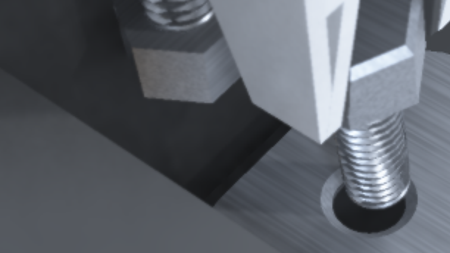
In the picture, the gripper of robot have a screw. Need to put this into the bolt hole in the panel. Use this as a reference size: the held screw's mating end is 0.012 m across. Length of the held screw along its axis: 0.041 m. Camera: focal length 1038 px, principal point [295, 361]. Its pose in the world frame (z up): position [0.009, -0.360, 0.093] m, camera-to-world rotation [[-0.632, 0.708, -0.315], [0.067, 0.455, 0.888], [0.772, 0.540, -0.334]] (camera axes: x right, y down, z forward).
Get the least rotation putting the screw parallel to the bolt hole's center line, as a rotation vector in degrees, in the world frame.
[-3, 0, -7]

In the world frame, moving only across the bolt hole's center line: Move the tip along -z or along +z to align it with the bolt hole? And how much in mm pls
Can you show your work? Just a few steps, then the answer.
Move right ≈ -1.4 mm, along [-0.59, 0.02, 0.81]
Move to the far side ≈ -0.7 mm, along [-0.81, 0.02, -0.59]
z: -1.4 × 0.81 + -0.7 × -0.59 = -0.7 mm
=> -z, 0.7 mm

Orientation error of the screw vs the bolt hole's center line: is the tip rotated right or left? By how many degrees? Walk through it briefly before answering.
Tip at [377, 182]
30 mm back along its center line: [359, 69]
If it were straight, that would be at [381, 58]
The difference has a component of 21.7 px left
At about 6.62 px/mm, that's 21.7 / 6.62 = 3.3 mm
Its back end leans asin(3.3 / 30) = 6° that way, so its tip points right
=> right, 6°

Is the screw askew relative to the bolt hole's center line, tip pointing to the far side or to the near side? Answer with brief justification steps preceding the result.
If it were straight, the screw would be seen about 38° from end-on
It's seen about 35° from end-on
Its back end leans 38 - 35 = 3° to the near side, so its tip points to the far side
=> far side

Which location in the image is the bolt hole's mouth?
[369, 198]

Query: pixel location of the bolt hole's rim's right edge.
[406, 198]

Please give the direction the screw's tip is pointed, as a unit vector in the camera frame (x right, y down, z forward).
[0.16, 0.41, 0.90]

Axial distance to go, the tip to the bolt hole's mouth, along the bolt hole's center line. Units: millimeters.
3.7 mm

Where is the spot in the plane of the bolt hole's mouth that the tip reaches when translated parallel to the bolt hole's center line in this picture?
[377, 195]
